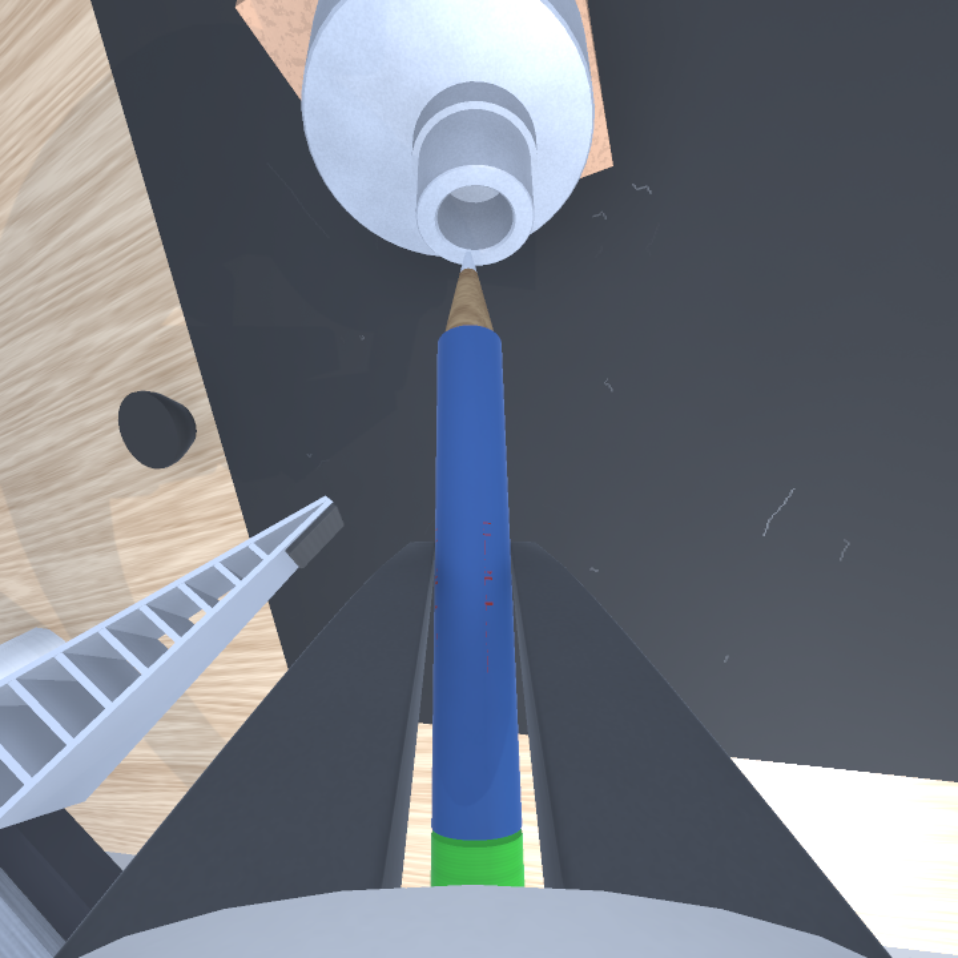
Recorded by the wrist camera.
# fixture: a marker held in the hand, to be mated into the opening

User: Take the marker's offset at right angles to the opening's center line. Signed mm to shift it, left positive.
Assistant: -2.0 mm
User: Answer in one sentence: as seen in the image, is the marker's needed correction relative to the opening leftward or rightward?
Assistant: Its needed correction is rightward.
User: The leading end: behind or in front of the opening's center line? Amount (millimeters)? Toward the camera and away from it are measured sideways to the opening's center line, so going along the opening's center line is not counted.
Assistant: 2.3 mm in front
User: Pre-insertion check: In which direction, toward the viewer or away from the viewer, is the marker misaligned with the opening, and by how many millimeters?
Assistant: Toward the viewer, 2.3 mm
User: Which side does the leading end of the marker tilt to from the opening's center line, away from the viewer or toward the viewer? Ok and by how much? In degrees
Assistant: 0.4° away
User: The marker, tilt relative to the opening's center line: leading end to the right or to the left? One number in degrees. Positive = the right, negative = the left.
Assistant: -0.5
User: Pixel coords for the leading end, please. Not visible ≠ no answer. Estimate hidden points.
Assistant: (468, 253)
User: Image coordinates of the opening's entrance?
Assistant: (475, 221)
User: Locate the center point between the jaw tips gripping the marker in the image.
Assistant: (472, 547)
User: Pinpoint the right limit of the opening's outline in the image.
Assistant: (512, 221)
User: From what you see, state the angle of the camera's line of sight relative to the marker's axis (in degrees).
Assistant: 44.3
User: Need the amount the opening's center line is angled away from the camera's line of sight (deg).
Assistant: 41.8
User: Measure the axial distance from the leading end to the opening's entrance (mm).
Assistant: 14.1
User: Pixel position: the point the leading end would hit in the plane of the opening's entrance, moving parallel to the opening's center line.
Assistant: (468, 215)
